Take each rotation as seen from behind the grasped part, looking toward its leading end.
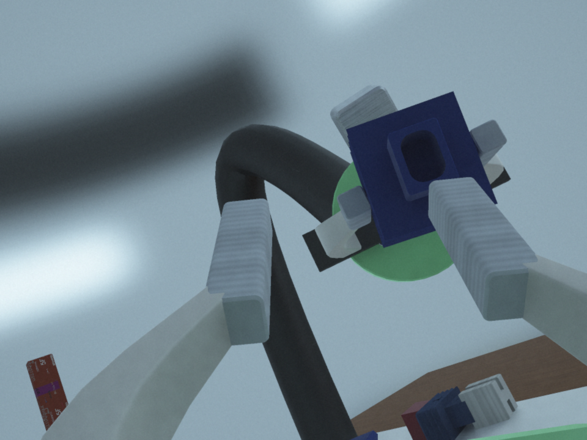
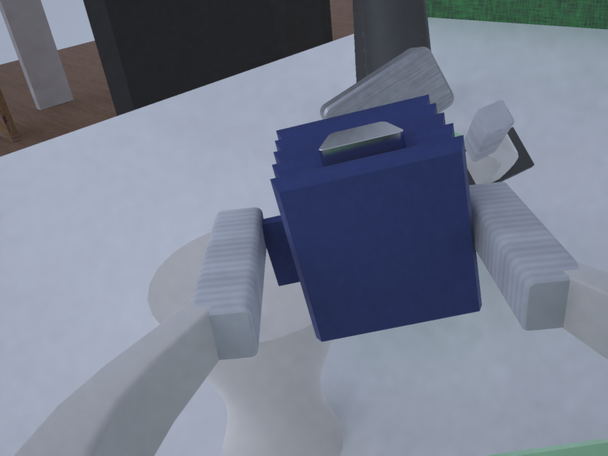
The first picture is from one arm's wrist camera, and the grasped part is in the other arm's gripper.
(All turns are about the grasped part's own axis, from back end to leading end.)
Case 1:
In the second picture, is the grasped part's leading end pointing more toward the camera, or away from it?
Away

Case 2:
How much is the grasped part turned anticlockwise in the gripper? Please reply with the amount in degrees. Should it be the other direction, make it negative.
8
